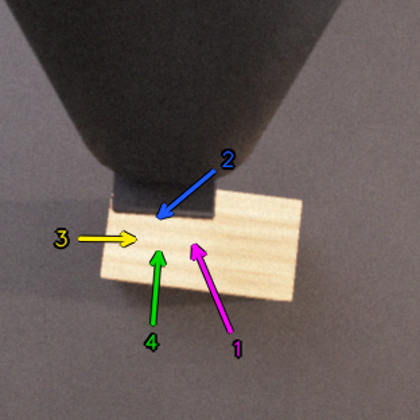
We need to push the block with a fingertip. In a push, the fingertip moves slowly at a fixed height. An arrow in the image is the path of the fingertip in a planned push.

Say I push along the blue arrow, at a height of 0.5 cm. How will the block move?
It slides, and turns counterclockwise by about 25° (seen from above).
